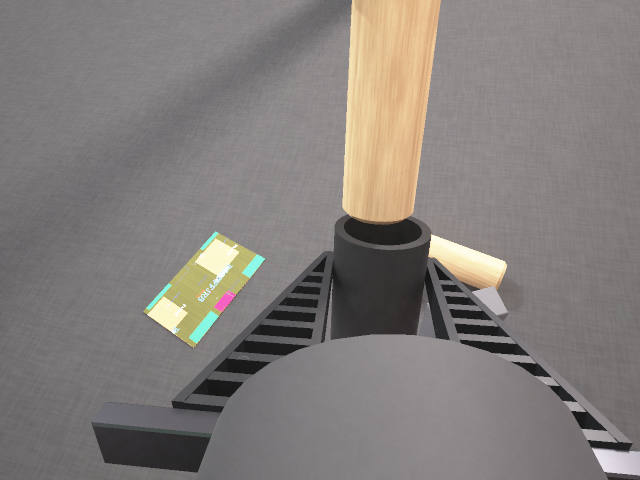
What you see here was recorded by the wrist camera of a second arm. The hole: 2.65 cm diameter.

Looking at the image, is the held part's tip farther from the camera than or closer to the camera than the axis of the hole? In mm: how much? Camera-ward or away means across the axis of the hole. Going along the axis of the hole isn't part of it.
Farther, 6 mm
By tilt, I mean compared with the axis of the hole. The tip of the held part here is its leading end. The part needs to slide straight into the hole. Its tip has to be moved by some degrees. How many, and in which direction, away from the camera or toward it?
1.5 degrees, toward the camera.
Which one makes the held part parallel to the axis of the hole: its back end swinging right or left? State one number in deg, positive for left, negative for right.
0.2
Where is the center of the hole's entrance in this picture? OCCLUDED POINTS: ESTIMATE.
[382, 228]
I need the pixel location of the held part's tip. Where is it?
[377, 212]
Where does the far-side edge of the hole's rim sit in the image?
[383, 213]
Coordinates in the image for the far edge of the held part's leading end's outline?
[378, 201]
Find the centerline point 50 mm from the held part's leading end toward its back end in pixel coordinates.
[390, 56]
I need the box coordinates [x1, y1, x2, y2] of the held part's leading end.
[348, 201, 406, 224]
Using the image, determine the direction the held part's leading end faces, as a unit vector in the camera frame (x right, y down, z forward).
[-0.02, 0.89, 0.46]
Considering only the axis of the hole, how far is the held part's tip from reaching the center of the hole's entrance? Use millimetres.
3 mm
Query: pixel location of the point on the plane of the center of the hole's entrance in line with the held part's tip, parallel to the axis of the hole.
[376, 221]
